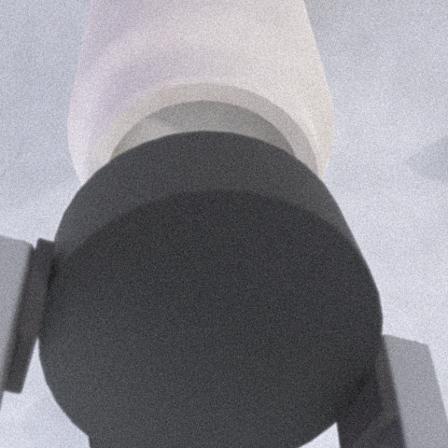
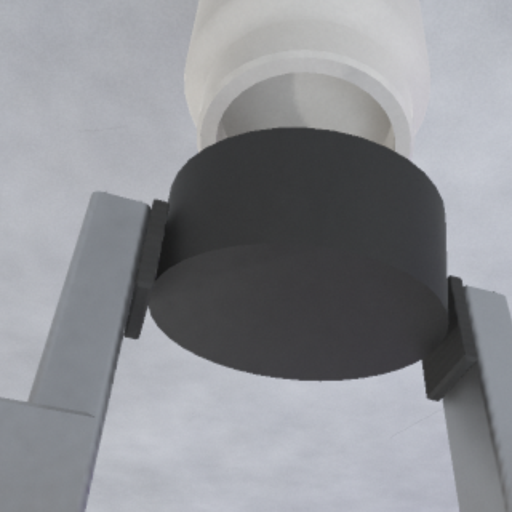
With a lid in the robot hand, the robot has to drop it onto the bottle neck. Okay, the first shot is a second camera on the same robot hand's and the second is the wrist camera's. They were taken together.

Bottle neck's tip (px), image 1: (203, 192)
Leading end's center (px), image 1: (202, 275)
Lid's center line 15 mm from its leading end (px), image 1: (210, 332)
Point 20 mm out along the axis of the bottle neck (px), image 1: (206, 269)
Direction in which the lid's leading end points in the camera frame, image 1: [-0.07, -0.59, 0.80]
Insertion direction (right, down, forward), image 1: [-0.02, -0.71, 0.70]
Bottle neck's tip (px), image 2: (305, 150)
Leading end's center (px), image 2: (306, 221)
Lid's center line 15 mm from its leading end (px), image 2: (299, 301)
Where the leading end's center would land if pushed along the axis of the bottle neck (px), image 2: (308, 143)
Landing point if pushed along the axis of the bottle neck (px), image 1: (199, 201)
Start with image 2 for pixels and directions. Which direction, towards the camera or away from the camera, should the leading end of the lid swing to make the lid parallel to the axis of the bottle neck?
Away
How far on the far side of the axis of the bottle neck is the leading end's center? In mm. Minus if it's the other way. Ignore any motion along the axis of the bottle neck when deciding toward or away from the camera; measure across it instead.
-1.7
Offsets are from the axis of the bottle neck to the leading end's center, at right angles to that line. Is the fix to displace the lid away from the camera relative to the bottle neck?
Yes
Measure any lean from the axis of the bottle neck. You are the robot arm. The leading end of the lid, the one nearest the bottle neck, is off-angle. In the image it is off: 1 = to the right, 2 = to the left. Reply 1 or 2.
1
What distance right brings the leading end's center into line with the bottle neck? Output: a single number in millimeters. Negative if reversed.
-0.5
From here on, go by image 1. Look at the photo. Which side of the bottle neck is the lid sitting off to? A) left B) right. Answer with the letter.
A
